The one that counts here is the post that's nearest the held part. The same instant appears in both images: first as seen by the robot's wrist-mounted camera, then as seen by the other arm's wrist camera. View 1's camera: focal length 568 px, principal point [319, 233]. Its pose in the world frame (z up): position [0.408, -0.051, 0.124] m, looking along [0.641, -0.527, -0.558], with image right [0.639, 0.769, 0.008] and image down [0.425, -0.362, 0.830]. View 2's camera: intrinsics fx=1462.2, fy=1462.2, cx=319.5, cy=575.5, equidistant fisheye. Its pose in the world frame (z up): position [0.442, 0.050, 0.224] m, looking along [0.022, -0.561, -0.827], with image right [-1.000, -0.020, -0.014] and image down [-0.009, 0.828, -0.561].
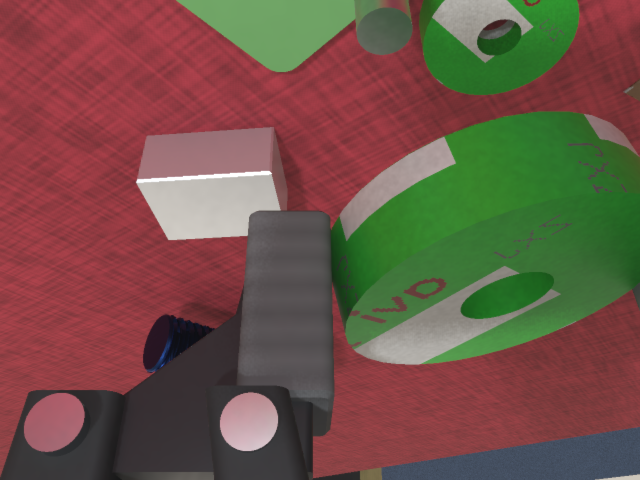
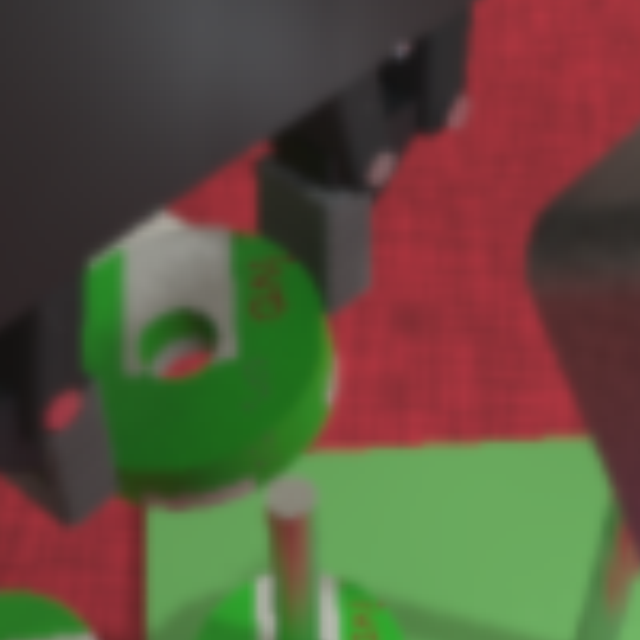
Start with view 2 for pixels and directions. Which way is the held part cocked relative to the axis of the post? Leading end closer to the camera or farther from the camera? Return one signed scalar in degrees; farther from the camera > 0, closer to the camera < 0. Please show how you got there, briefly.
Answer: Leading end at [195, 386]
10 mm back along its center line: [177, 342]
If it were straight, that would be at [189, 332]
The difference has a component of 7.7 px closer to the camera
At about 5.93 px/mm, that's 7.7 / 5.93 = 1.3 mm
Its back end leans asin(1.3 / 10) = 7° that way, so its leading end points farther from the camera
So: 7
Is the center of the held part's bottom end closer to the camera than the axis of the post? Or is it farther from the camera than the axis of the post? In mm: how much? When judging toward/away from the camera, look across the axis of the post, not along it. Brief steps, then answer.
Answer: View 2: leading end at [195, 386], post at [291, 496]
View 1: leading end at [474, 222], post at [384, 32]
Let g be the gap along the axis, d the offset away from view 2's camera, and s the offset to the right in view 2
s ≈ -11.5 mm
In view 2 it looks 14.4 mm out along the axis: 0.61 g + 0.79 d + 0.04 s = 14.4
In view 1 it looks 7.9 mm across the axis (right is positive): -0.81 d - 0.58 s = 7.9
Solving: g = 26.3 mm, d = -1.5 mm
So: closer, 1.5 mm
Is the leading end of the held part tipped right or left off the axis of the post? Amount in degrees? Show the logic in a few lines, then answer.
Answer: Leading end at [195, 386]
10 mm back along its center line: [177, 342]
If it were straight, that would be at [189, 332]
The difference has a component of 12.3 px left
At about 8.25 px/mm, that's 12.3 / 8.25 = 1.5 mm
Its back end leans asin(1.5 / 10) = 9° that way, so its leading end points right
So: right, 9°
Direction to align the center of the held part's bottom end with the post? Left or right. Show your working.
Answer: Leading end at [195, 386], post at [291, 496]
Gap along the axis ≈ 26.5 mm
Pushed straight on, it lands at [211, 511]
Its miss has a component of 81.3 px left
Scale that way ≈ 7.08 px/mm
Offset = 81.3 / 7.08 = 11.5 mm
So: right
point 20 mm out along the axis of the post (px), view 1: [397, 142]
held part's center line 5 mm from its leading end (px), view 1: [490, 258]
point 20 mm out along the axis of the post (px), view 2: [286, 403]
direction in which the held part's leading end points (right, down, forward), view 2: [0.15, 0.43, 0.89]
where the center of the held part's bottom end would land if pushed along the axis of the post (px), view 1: [445, 71]
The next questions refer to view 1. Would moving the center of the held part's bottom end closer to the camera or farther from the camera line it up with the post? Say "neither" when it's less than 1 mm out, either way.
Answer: closer
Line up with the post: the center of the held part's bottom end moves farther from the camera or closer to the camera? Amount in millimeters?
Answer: closer, 9.0 mm
